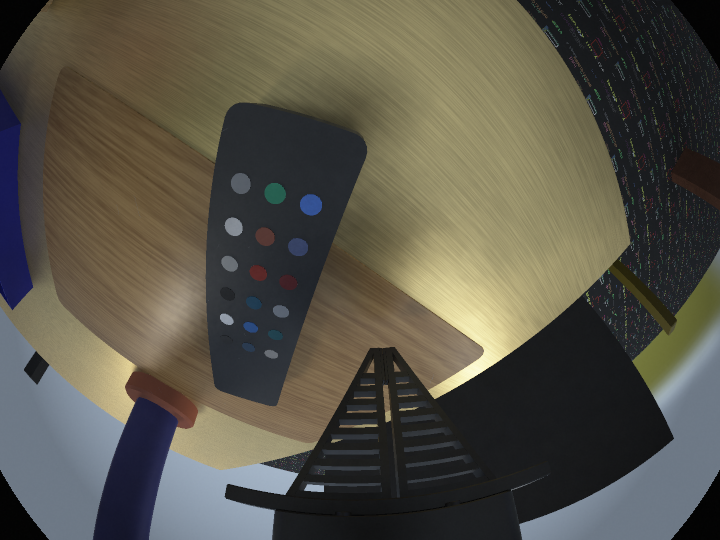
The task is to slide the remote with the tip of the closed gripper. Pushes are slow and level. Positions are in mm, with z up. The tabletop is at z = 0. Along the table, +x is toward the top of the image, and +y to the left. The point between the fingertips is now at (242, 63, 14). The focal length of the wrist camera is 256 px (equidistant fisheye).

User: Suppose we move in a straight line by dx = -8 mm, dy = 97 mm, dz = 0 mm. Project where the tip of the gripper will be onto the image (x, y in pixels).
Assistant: (211, 351)

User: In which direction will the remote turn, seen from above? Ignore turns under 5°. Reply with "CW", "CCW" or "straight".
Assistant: CW

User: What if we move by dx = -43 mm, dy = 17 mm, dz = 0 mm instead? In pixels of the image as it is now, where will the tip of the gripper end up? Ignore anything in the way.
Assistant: (350, 392)

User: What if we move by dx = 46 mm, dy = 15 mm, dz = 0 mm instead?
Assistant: (349, 274)

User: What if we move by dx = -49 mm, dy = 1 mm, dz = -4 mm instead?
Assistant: (375, 391)

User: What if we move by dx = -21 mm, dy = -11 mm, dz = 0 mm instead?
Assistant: (399, 372)
